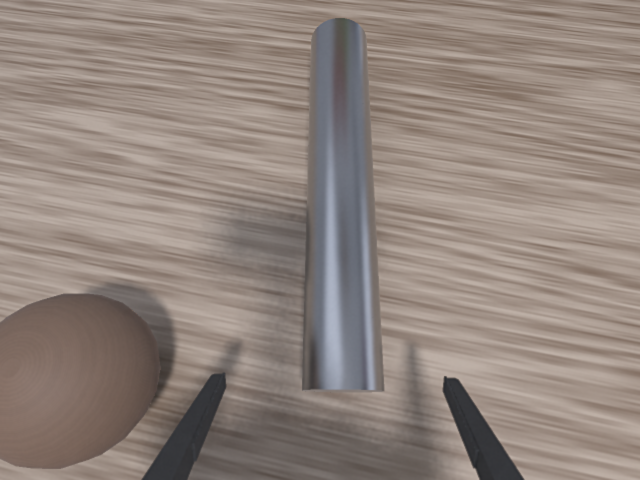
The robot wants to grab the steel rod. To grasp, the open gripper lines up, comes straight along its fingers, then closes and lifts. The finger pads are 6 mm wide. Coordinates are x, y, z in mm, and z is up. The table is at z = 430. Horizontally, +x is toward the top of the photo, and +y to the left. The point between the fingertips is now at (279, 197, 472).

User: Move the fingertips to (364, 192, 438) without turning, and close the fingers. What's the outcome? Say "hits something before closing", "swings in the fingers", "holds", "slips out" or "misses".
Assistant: holds
